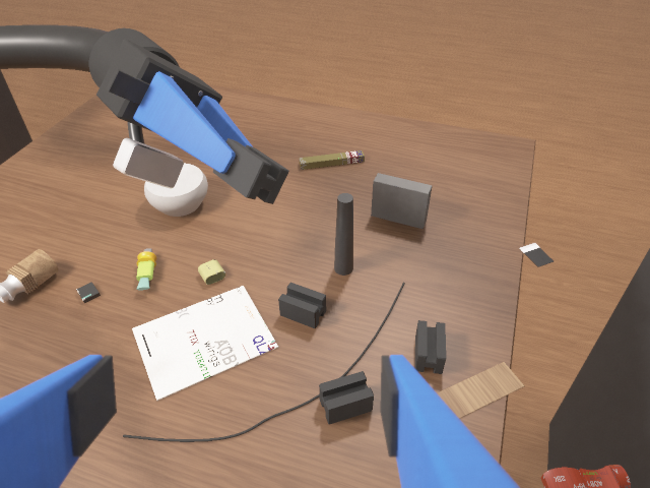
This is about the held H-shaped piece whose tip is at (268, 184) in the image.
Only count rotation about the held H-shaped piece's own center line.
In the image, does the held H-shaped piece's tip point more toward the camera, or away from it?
Toward
